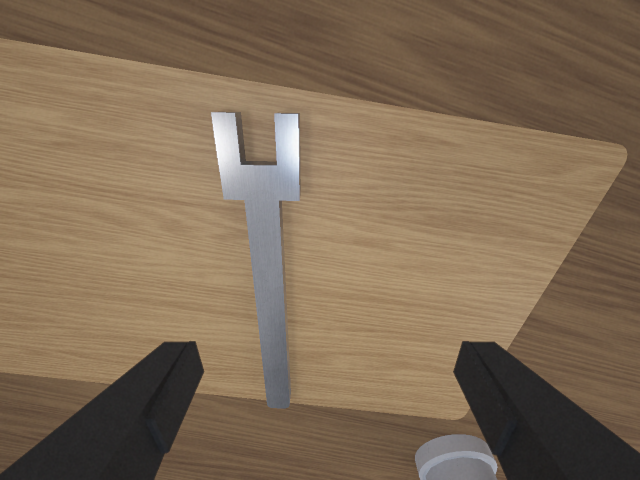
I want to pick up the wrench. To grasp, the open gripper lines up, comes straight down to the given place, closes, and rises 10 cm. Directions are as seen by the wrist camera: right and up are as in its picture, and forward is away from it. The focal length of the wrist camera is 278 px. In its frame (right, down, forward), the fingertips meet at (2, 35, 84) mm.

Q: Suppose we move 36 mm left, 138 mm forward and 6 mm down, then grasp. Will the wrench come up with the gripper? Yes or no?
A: Yes

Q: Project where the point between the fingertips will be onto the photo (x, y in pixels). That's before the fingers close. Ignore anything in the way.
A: (277, 291)
